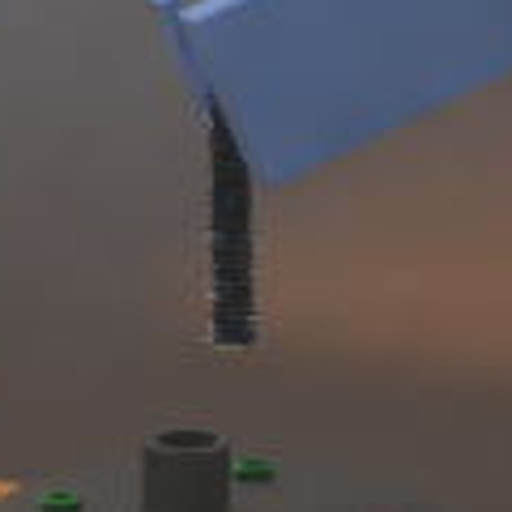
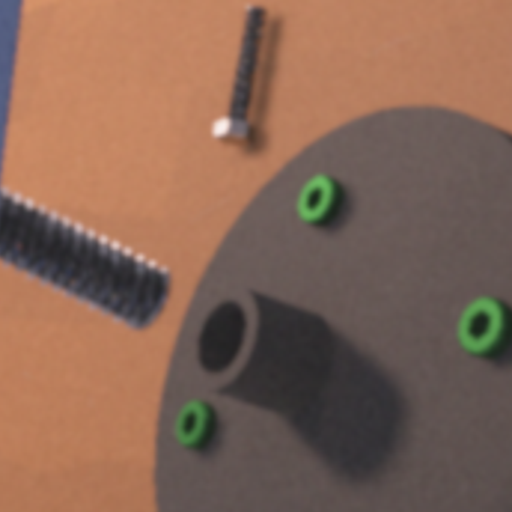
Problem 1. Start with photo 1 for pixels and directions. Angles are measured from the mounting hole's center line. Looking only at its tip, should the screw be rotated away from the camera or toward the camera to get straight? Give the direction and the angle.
Away from the camera, 11°
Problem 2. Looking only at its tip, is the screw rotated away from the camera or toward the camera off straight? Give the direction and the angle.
Toward the camera, 11°
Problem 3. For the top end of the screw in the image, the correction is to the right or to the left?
right
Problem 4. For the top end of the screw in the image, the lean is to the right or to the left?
left
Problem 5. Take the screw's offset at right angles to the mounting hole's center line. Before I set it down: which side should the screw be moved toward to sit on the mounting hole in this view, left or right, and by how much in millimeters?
Left, 5.1 millimeters
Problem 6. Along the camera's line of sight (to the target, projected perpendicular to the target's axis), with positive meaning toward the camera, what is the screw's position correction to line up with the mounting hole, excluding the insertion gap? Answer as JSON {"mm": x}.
{"mm": -3.6}
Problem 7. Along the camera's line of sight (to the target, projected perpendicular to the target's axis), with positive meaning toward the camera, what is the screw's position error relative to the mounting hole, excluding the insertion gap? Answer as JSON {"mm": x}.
{"mm": 3.6}
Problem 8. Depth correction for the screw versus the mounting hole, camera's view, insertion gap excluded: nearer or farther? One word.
farther
